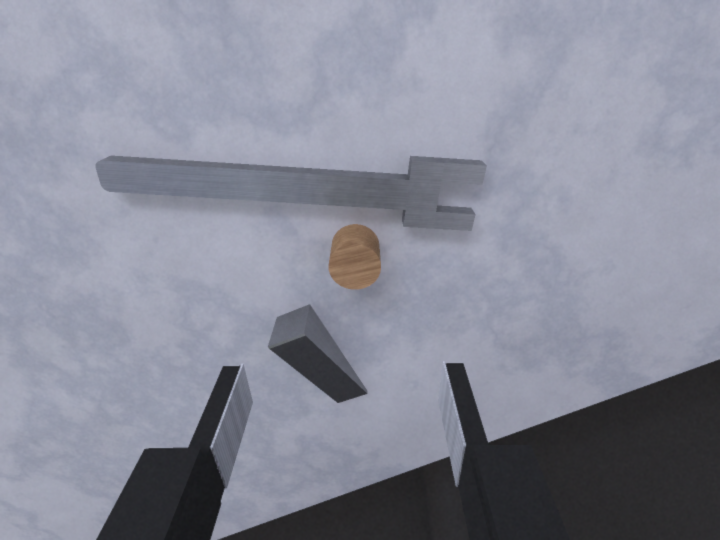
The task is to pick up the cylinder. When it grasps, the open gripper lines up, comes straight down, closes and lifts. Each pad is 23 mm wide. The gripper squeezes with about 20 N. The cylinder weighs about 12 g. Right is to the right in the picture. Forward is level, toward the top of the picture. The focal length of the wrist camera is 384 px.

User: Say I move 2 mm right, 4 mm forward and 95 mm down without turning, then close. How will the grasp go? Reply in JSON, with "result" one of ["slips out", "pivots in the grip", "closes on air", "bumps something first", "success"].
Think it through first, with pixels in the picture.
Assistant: Open fingertips: (289, 259) and (416, 257)
Their height above the table: 15 mm
Way in: clear.
The fingers overlap it by 12 mm from their tips.
Width at the pads: 30 mm
Once gripped, the pads press on it head-on.
Weight: about 12 g
Center of mass: (355, 256), 1 mm horizontally from the middle of where it's gripped
The pads can hold that.
Answer: {"result": "success"}
